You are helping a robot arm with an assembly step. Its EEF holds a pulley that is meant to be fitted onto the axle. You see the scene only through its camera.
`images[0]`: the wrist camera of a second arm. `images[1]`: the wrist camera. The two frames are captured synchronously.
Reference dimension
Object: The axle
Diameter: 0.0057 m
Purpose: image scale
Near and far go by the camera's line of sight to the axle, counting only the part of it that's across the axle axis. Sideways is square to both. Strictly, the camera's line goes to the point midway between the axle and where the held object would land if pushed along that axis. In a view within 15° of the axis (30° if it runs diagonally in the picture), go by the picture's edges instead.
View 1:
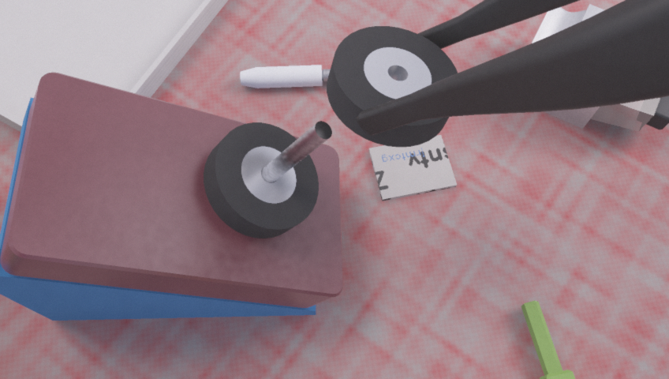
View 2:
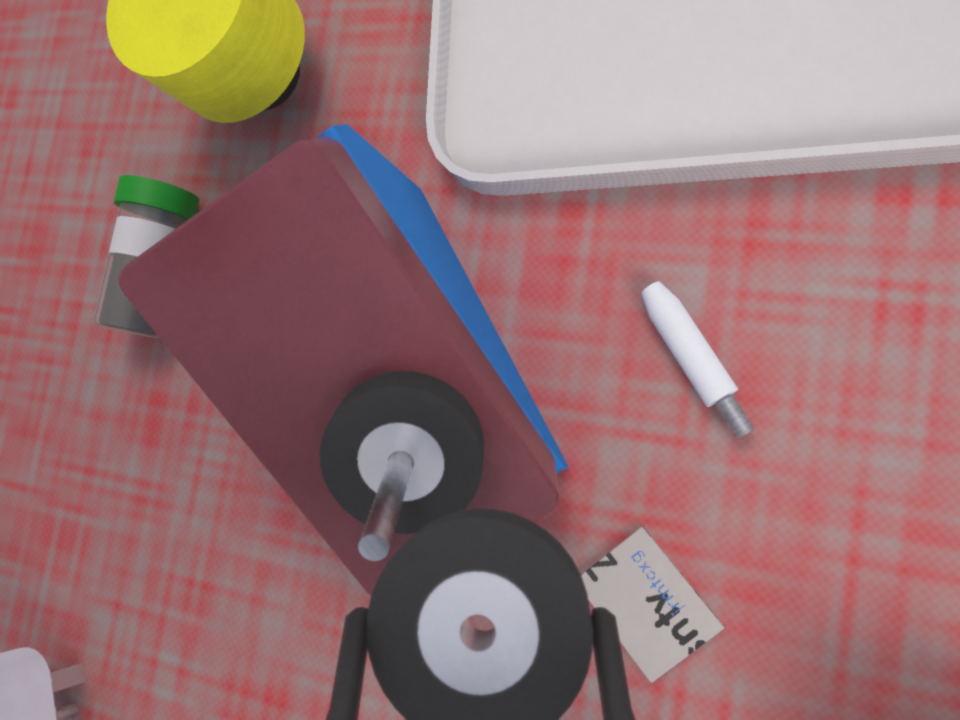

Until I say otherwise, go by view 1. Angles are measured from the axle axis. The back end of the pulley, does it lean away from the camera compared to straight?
No
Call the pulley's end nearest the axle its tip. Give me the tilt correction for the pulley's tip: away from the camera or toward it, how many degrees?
Toward the camera, 8.0°
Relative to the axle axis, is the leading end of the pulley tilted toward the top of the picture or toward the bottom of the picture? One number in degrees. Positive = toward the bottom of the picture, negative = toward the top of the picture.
+20.5
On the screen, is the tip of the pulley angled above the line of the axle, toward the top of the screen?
No
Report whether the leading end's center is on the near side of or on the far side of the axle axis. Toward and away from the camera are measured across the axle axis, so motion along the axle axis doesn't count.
Far side
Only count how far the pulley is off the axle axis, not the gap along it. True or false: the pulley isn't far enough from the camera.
False
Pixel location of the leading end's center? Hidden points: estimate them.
(387, 97)
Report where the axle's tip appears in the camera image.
(323, 130)
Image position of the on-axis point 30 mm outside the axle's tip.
(386, 78)
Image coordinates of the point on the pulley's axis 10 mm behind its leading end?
(397, 74)
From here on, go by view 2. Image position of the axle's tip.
(373, 547)
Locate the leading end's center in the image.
(484, 613)
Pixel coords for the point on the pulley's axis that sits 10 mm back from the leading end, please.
(478, 631)
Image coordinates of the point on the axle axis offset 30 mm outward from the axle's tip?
(336, 664)
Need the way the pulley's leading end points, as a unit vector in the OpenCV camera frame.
[0.10, 0.05, 0.99]
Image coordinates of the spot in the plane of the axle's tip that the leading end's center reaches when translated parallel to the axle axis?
(485, 589)
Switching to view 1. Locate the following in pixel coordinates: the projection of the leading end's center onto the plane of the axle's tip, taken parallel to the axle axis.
(374, 108)
